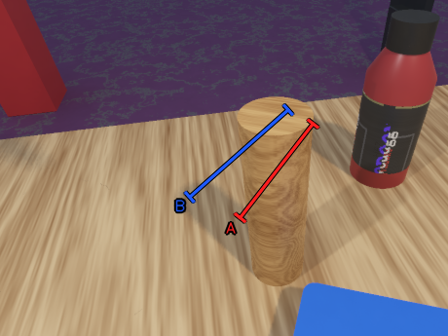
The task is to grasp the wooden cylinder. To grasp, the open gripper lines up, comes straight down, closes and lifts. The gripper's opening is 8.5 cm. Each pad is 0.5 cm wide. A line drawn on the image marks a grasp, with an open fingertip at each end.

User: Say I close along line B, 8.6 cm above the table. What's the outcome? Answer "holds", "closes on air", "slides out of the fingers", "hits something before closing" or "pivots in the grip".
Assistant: slides out of the fingers
